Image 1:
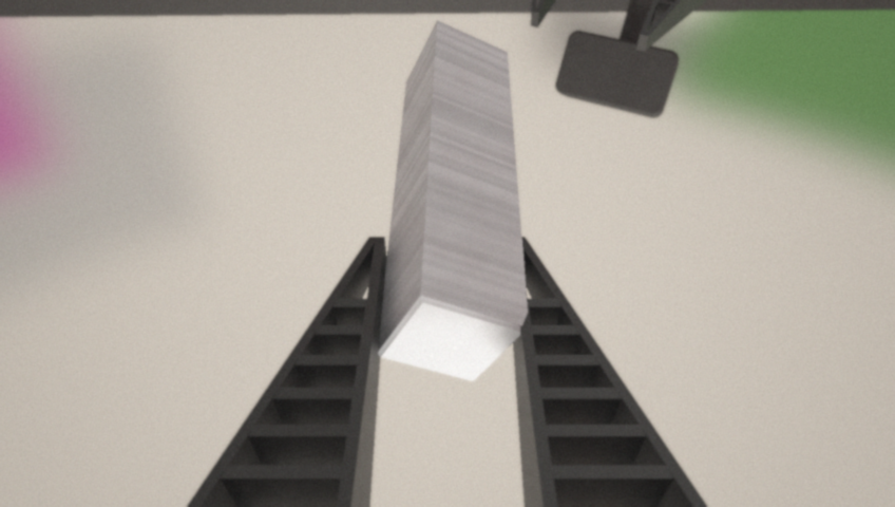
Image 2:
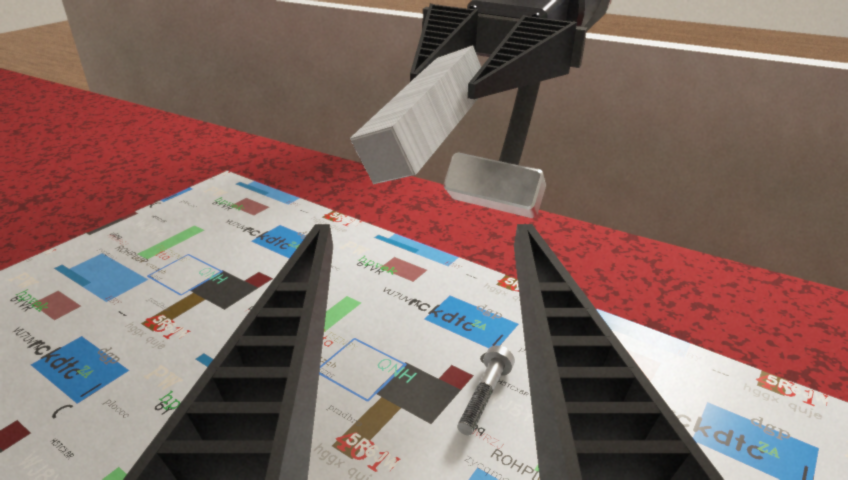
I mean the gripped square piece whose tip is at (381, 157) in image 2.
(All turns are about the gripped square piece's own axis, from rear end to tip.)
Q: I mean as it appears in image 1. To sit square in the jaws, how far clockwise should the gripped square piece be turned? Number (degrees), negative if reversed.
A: -26
